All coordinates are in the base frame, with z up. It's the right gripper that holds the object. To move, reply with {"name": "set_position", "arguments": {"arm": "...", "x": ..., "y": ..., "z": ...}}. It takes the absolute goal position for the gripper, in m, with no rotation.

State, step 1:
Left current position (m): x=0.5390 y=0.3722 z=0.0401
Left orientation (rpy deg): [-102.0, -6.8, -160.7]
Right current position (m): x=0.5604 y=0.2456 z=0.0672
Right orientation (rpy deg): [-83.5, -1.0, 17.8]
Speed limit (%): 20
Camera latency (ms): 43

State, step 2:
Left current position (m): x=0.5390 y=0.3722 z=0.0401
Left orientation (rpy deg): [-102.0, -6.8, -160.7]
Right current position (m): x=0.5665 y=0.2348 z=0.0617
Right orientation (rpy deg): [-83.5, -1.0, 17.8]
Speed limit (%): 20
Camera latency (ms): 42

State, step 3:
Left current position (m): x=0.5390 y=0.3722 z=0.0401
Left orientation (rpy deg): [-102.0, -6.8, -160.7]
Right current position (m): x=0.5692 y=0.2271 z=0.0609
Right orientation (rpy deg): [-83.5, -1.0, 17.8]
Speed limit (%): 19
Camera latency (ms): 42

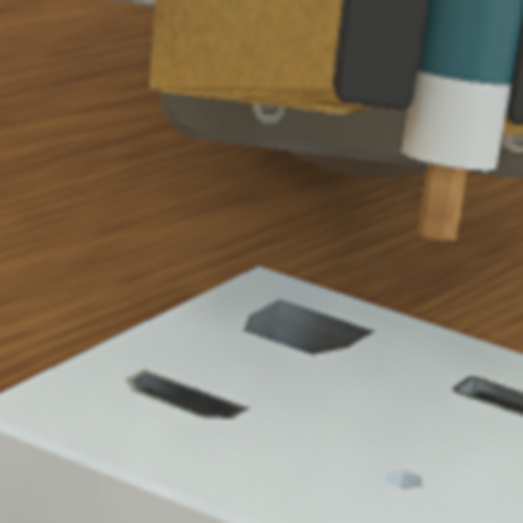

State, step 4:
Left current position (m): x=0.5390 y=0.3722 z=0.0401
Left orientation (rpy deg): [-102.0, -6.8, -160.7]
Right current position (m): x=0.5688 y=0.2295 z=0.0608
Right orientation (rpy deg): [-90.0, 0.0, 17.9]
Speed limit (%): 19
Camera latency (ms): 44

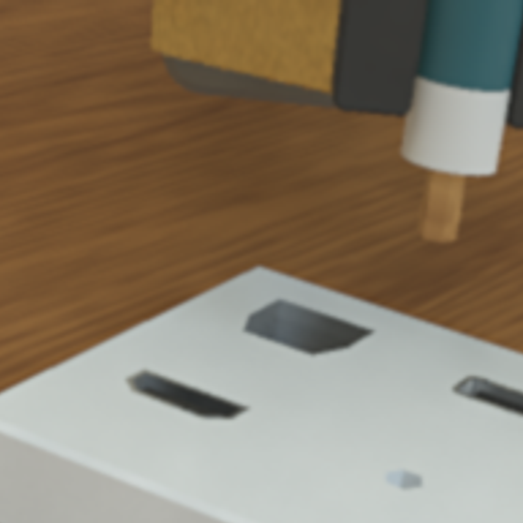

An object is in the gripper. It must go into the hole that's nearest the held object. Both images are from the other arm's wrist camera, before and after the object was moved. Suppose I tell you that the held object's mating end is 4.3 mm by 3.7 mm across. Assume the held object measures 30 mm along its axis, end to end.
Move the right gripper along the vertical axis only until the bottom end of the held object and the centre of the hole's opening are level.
{"name": "set_position", "arguments": {"arm": "right", "x": 0.5688, "y": 0.2295, "z": 0.0340}}
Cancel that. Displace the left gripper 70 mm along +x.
{"name": "set_position", "arguments": {"arm": "left", "x": 0.6090, "y": 0.3722, "z": 0.0401}}
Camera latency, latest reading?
44 ms
